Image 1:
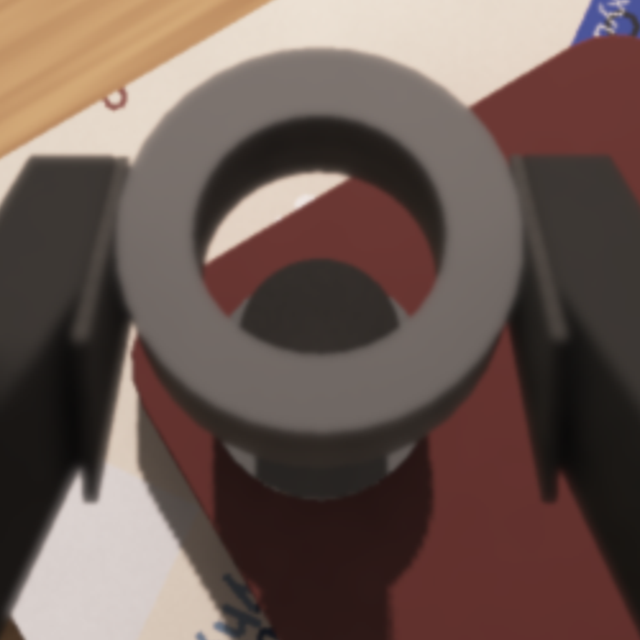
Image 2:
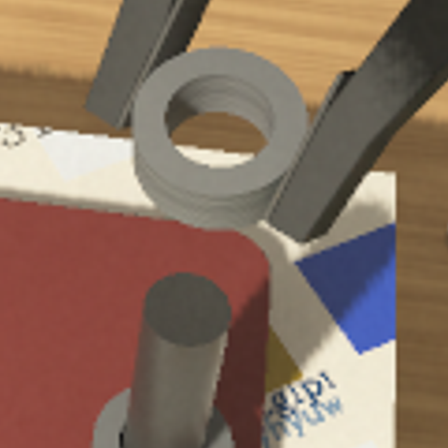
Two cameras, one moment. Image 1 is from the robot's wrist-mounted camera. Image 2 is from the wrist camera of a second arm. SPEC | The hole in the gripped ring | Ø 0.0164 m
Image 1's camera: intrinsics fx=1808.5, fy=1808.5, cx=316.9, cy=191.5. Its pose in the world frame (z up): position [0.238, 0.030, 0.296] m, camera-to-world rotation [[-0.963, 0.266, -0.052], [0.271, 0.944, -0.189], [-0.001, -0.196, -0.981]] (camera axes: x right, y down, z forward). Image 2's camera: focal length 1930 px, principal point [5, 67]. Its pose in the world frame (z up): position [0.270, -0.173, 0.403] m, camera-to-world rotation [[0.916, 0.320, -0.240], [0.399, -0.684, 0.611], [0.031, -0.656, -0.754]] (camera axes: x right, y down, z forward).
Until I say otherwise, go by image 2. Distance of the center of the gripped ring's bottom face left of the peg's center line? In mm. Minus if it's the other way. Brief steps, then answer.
Leading end at [217, 156], peg at [187, 309]
Gap along the axis ≈ 40.9 mm
Pushed straight on, it lands at [190, 306]
Its miss has a component of 2.3 px right
Scale that way ≈ 5.93 px/mm
Offset = 2.3 / 5.93 = 0.4 mm
Final answer: -0.4
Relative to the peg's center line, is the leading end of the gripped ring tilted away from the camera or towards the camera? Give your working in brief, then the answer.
Leading end at [217, 156]
10 mm back along its center line: [219, 121]
If it were straight, that would be at [225, 115]
The difference has a component of 7.2 px towards the camera
At about 5.09 px/mm, that's 7.2 / 5.09 = 1.4 mm
Its top leans asin(1.4 / 10) = 8° that way, so its leading end points away from the camera
Final answer: away
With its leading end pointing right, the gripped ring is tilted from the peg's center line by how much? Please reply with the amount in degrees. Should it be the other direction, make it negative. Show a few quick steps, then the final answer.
Leading end at [217, 156]
10 mm back along its center line: [219, 121]
If it were straight, that would be at [225, 115]
The difference has a component of 4.8 px left
At about 6.72 px/mm, that's 4.8 / 6.72 = 0.7 mm
Its top leans asin(0.7 / 10) = 4° that way, so its leading end points right
Final answer: +4
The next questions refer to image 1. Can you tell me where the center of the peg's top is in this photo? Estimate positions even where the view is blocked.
[319, 338]
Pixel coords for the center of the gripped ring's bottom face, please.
[319, 282]
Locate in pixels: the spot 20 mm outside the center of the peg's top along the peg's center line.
[319, 310]
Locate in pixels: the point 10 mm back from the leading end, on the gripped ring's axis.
[319, 235]
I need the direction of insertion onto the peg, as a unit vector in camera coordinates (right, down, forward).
[0.00, 0.20, 0.98]
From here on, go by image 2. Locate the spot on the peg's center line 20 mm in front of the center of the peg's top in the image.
[200, 239]
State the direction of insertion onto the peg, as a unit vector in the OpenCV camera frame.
[-0.03, 0.66, 0.75]
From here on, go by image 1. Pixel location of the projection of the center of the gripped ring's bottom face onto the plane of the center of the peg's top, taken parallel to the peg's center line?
[319, 347]
